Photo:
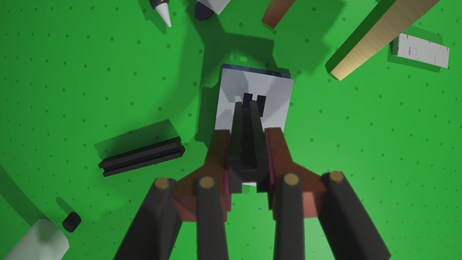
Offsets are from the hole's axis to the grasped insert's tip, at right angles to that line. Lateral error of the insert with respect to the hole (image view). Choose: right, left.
Left

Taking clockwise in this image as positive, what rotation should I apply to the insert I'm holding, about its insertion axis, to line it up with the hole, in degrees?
+11°

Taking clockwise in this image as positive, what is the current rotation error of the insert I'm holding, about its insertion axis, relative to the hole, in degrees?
-11°

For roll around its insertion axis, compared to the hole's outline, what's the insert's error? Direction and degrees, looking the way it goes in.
Counterclockwise 11°

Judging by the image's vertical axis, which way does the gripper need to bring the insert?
Up

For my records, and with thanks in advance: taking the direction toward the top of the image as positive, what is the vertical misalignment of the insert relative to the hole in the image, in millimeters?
-2.1 mm
